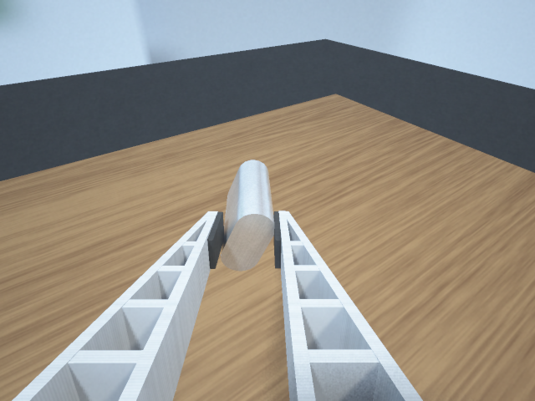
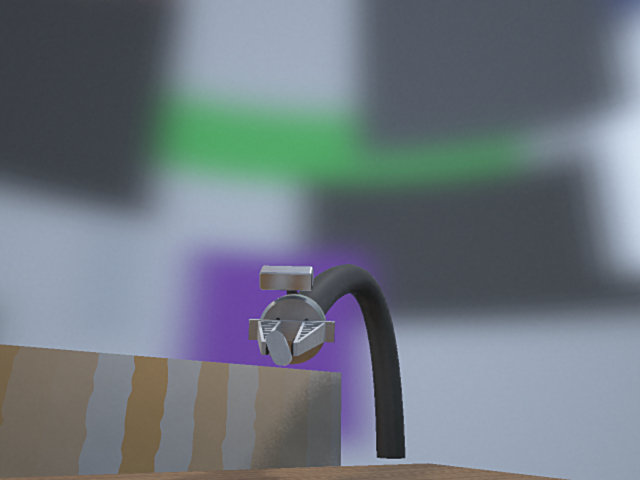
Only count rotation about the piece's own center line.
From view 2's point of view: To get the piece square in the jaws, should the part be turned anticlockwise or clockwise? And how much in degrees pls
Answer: Clockwise, 25 degrees

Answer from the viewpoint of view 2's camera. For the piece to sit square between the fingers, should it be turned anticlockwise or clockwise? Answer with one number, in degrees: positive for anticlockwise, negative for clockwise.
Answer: -25

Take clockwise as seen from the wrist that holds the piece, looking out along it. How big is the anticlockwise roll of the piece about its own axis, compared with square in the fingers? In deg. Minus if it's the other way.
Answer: -25

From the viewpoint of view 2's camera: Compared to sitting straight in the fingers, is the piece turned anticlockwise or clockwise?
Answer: Anticlockwise
